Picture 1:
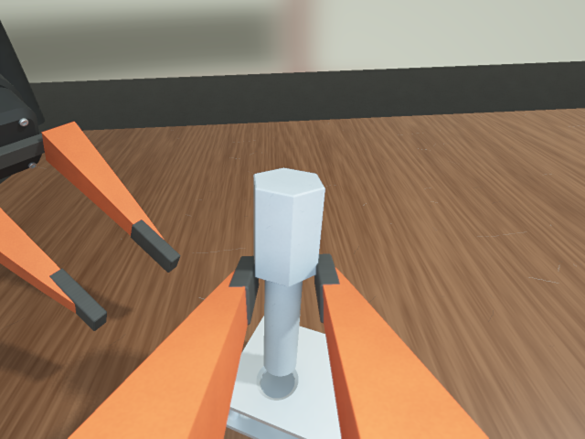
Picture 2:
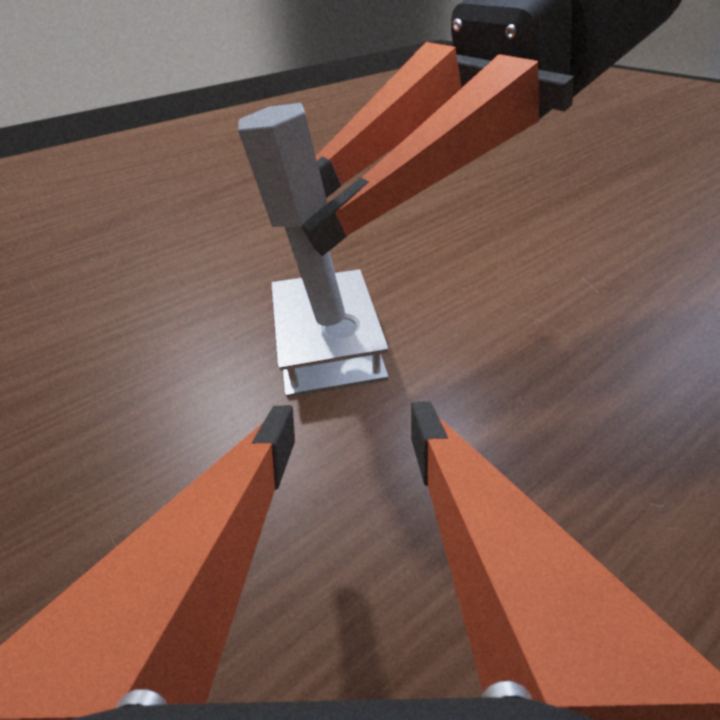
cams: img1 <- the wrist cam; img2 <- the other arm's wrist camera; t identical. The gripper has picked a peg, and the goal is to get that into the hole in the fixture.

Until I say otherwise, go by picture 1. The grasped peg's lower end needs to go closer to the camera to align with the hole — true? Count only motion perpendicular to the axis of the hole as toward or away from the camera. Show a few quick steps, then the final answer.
Picture 1: lower end at (280, 362), hole at (277, 379)
Picture 2: lower end at (330, 316), hole at (340, 325)
Let g be the gap along the axis, d the offset away from picture 1's camera, and s the offset to the right in picture 1
s ≈ 2.1 mm
In picture 1 it looks 8.2 mm out along the axis: 0.53 g + 0.85 d - 0.01 s = 8.2
In picture 2 it looks 5.6 mm out along the axis: 0.77 g - 0.35 d + 0.53 s = 5.6
Solving: g = 8.0 mm, d = 4.7 mm
Answer: yes
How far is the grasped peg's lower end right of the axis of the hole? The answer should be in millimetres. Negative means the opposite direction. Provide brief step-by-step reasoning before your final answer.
Lower end at (280, 362), hole at (277, 379)
Gap along the axis ≈ 8.0 mm
Pushed straight in, it lands at (280, 371)
Its miss has a component of 3.9 px right
Scale that way ≈ 1.86 px/mm
Offset = 3.9 / 1.86 = 2.1 mm
Answer: 2.1
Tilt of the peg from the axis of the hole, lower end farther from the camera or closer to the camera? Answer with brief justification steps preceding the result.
If it were straight, the peg would be seen about 34° from end-on
It's seen about 41° from end-on
Its tail end leans 41 - 34 = 7° farther from the camera, so its lower end points closer to the camera
Answer: closer
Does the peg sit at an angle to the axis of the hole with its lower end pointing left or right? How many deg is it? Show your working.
Lower end at (280, 362)
50 mm back along its center line: (283, 287)
If it were straight, that would be at (275, 295)
The difference has a component of 9.2 px right
At about 2.18 px/mm, that's 9.2 / 2.18 = 4.2 mm
Its tail end leans asin(4.2 / 50) = 5° that way, so its lower end points left
Answer: 5 deg left
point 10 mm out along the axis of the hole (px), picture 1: (276, 368)
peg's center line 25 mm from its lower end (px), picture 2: (319, 279)
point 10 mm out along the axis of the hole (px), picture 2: (339, 311)
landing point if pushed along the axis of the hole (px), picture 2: (331, 326)
